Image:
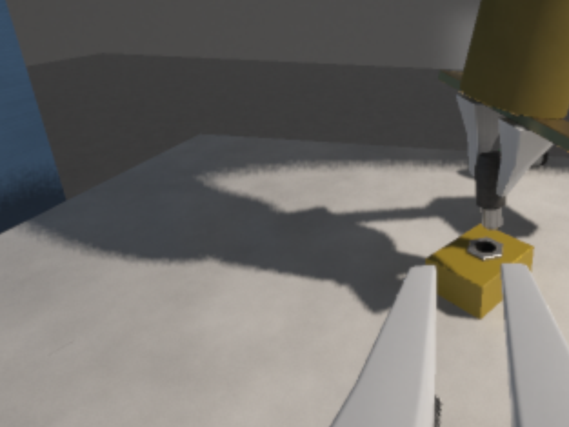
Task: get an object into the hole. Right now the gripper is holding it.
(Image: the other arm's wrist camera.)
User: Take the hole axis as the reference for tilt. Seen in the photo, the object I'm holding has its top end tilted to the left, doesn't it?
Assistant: Yes

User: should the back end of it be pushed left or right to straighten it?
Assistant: right

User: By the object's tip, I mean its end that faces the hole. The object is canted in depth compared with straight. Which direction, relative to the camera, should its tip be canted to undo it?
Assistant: Away from the camera

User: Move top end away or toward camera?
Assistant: toward

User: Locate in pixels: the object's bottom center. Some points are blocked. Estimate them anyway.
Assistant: [492, 227]

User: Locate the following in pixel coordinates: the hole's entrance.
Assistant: [485, 246]

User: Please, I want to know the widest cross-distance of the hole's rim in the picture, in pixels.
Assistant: 21

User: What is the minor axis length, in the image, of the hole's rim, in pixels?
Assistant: 12

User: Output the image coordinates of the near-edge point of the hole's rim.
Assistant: [485, 252]

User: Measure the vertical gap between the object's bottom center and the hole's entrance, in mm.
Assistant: 11

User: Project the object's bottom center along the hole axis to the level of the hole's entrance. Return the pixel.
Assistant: [490, 244]
